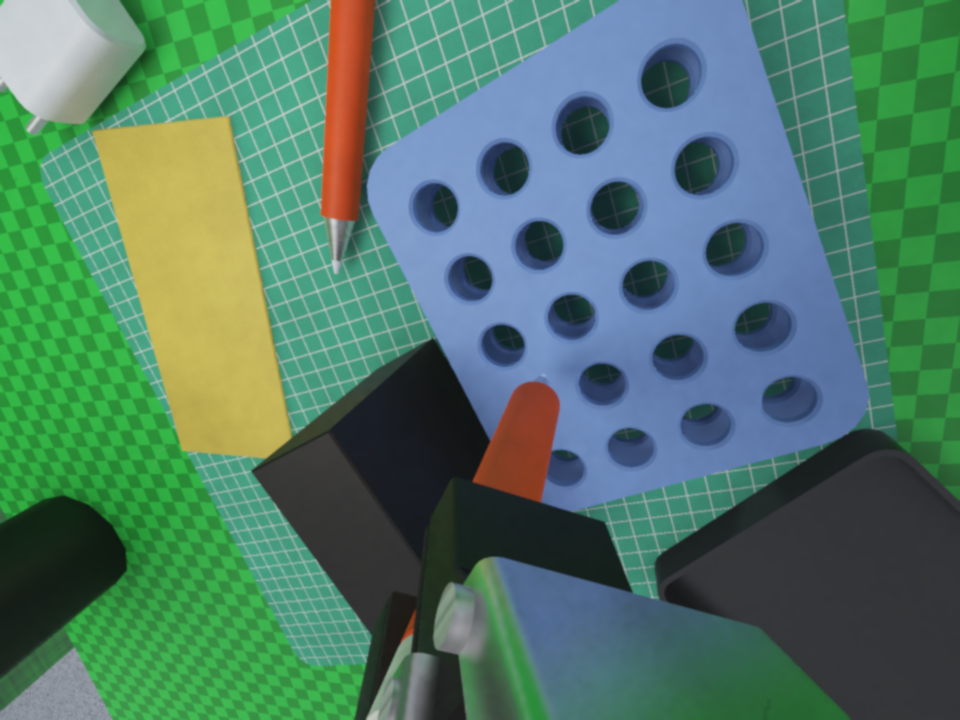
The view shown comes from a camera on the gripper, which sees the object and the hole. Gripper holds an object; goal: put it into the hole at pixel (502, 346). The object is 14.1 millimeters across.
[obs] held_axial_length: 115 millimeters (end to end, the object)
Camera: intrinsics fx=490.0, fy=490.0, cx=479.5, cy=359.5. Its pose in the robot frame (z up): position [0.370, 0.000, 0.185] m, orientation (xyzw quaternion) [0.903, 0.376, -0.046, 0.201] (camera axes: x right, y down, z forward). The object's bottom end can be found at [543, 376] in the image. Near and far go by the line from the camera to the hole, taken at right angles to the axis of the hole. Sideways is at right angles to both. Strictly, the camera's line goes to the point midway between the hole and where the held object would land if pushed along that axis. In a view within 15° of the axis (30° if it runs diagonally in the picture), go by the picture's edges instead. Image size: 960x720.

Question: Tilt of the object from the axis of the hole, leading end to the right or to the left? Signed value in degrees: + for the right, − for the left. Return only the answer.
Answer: 0
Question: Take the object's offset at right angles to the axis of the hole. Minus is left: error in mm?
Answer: 16.4 mm
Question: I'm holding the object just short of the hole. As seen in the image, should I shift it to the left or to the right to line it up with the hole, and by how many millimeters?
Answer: To the left, 16.4 mm
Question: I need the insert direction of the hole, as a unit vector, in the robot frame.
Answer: [0.00, 0.00, -1.00]
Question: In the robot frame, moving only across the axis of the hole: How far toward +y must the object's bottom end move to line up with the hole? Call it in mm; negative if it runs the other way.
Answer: -5.4
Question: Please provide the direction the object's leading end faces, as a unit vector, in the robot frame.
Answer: [0.00, 0.00, -1.00]
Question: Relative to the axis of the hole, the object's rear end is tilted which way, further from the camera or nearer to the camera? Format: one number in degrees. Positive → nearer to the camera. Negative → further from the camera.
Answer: 0
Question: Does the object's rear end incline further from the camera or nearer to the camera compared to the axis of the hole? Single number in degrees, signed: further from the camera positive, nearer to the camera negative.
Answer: 0
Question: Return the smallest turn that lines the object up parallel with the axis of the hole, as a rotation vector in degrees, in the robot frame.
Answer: [0, 0, 0]
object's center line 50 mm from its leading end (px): [518, 454]
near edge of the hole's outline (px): [510, 327]
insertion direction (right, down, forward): [0.23, -0.33, 0.91]
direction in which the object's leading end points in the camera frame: [0.23, -0.33, 0.91]
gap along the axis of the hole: 6.7 mm
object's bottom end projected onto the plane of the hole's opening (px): [546, 368]
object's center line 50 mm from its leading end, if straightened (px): [518, 454]
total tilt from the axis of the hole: 0°
